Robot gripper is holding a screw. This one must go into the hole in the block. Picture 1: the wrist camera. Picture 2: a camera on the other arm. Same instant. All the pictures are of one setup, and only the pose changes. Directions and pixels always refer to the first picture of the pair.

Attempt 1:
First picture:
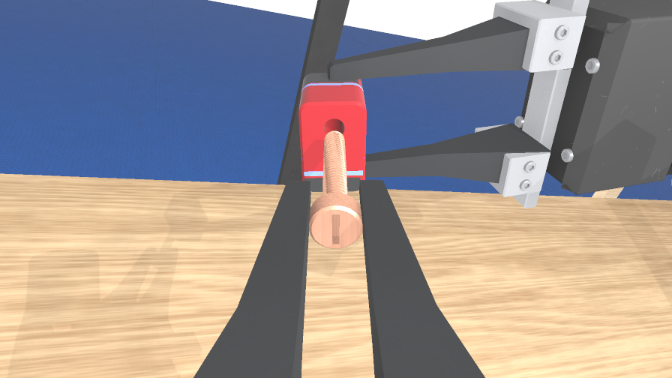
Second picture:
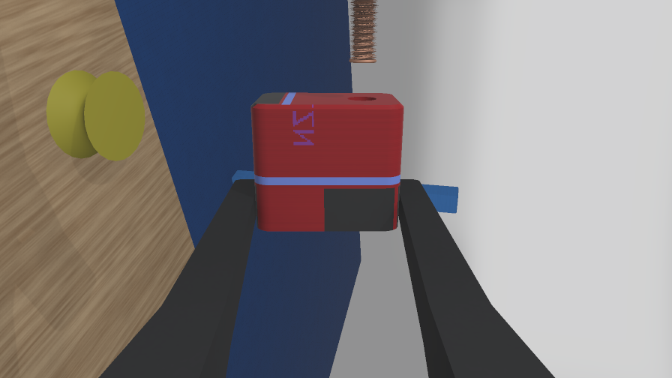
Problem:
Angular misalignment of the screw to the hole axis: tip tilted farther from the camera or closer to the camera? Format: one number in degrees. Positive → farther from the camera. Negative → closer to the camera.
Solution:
0

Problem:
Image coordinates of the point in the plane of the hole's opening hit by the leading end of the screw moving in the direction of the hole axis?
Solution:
(334, 128)

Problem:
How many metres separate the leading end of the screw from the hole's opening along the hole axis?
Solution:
0.0076 m

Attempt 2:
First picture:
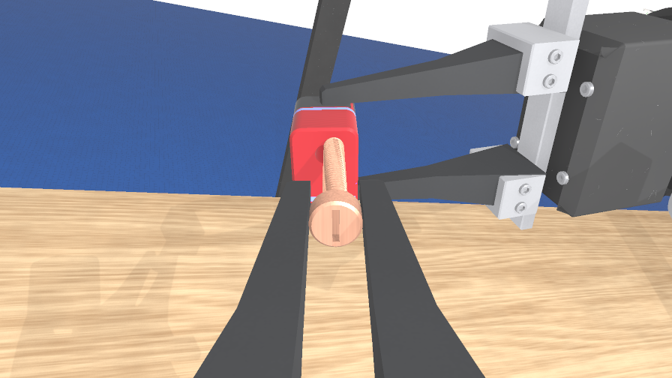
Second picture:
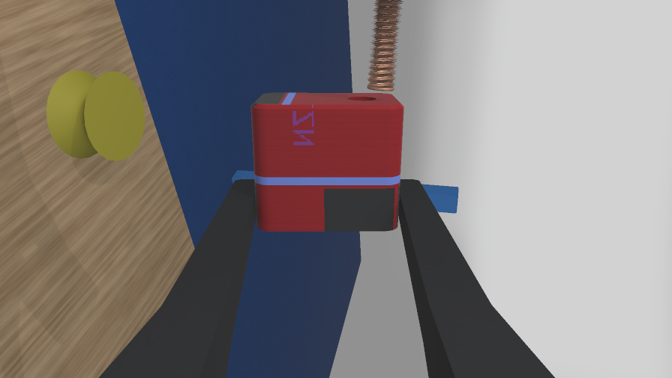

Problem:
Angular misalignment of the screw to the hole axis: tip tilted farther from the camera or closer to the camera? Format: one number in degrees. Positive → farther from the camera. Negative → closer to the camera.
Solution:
3

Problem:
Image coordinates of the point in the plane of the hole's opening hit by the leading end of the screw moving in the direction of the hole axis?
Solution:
(333, 142)

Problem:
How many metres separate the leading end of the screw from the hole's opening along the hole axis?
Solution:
0.0023 m
